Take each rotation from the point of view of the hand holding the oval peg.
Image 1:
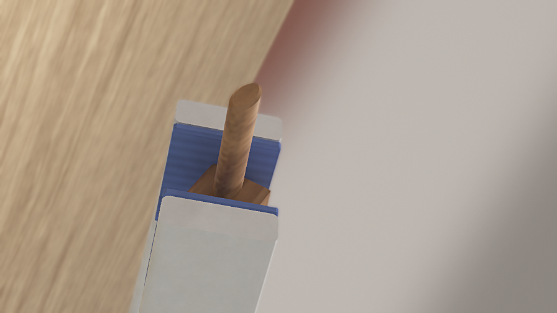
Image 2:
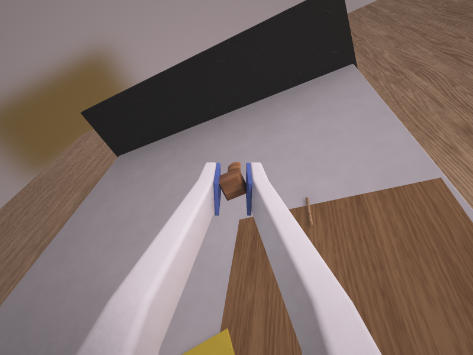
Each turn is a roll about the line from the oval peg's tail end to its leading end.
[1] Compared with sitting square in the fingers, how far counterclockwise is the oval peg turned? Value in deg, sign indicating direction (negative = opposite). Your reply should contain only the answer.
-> +25
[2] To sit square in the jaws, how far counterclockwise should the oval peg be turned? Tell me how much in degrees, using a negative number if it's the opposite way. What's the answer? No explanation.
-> -25
